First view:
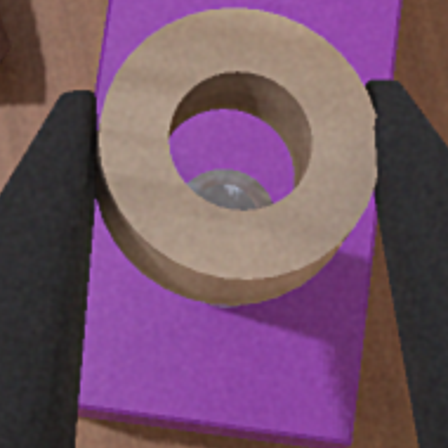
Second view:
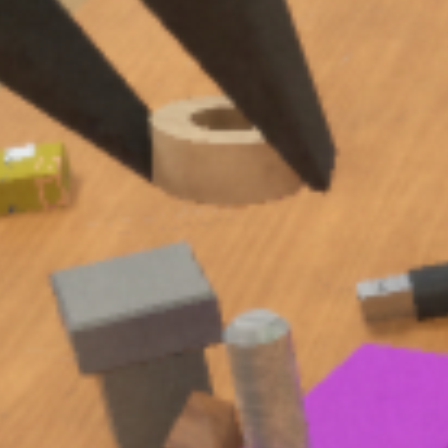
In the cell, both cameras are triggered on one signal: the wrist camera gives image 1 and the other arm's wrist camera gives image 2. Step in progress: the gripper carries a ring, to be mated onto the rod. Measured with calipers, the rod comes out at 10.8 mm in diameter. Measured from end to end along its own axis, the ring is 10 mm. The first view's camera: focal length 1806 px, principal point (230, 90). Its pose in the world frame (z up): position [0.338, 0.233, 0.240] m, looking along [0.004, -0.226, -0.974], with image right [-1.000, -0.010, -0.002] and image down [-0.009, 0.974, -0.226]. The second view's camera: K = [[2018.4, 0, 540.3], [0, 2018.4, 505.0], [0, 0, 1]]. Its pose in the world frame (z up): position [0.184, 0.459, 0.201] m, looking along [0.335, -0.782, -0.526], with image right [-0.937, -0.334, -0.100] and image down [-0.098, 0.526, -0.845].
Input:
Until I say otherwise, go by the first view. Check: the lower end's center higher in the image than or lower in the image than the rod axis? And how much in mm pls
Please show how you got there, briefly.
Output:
Lower end at (226, 174), rod at (223, 218)
Gap along the axis ≈ 24.0 mm
Pushed straight on, it lands at (227, 217)
Its miss has a component of 0.6 px up in the image
Scale that way ≈ 9.86 px/mm
Offset = 0.6 / 9.86 = 0.1 mm
Answer: higher, 0.1 mm

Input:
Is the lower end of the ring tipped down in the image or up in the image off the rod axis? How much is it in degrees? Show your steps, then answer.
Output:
Lower end at (226, 174)
10 mm back along its center line: (241, 139)
If it were straight, that would be at (226, 152)
The difference has a component of 13.2 px up in the image
At about 11.92 px/mm, that's 13.2 / 11.92 = 1.1 mm
Its rear end leans asin(1.1 / 10) = 6° that way, so its lower end points down in the image
Answer: down, 6 deg

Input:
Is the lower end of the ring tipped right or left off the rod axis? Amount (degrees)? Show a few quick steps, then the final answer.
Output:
Lower end at (226, 174)
10 mm back along its center line: (241, 139)
If it were straight, that would be at (226, 152)
The difference has a component of 15.0 px right
At about 12.09 px/mm, that's 15.0 / 12.09 = 1.2 mm
Its rear end leans asin(1.2 / 10) = 7° that way, so its lower end points left
Answer: left, 7 deg
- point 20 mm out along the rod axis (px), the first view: (222, 183)
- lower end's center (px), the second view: (229, 180)
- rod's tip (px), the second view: (254, 319)
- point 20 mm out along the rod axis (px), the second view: (231, 204)
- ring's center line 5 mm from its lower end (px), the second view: (229, 149)
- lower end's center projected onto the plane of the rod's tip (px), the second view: (256, 319)
